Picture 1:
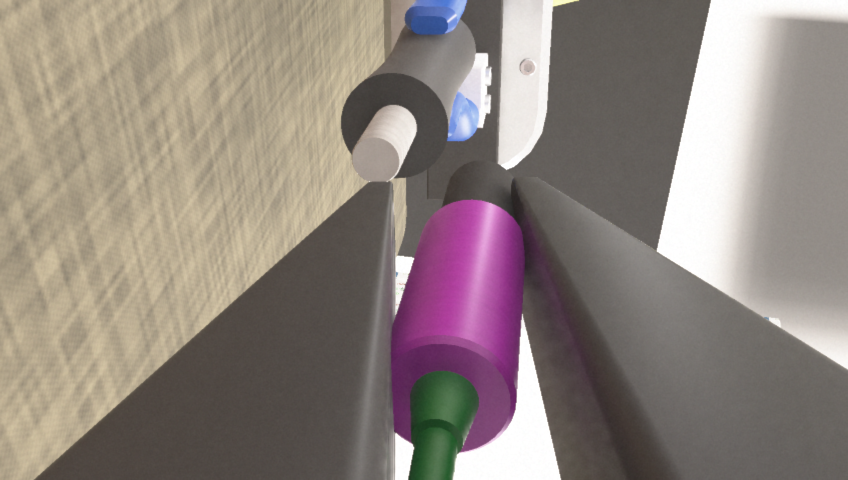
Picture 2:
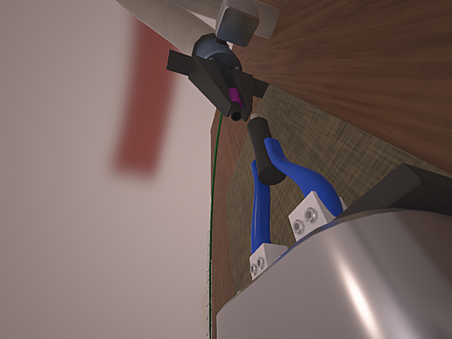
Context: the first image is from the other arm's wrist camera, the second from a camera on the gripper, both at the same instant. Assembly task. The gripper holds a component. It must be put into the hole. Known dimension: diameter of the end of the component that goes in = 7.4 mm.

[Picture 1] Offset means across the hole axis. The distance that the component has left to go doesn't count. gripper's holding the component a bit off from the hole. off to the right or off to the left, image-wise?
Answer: to the left
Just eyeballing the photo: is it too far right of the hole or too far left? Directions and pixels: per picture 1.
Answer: It's too far left.
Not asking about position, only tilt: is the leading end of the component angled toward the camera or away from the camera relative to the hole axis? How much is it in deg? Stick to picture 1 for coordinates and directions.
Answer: 1° toward
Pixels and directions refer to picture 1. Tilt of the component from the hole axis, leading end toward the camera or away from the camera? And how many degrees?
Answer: 1° toward
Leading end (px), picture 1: [375, 160]
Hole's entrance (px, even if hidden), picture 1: [482, 194]
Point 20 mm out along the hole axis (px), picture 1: [490, 148]
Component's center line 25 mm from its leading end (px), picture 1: [401, 113]
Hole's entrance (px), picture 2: [236, 116]
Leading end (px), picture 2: [254, 116]
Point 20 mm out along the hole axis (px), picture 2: [238, 127]
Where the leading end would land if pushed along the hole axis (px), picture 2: [254, 116]
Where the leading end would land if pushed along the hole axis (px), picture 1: [375, 161]
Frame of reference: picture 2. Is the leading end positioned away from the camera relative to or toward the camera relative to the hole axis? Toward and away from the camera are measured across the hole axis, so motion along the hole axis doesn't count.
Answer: Away
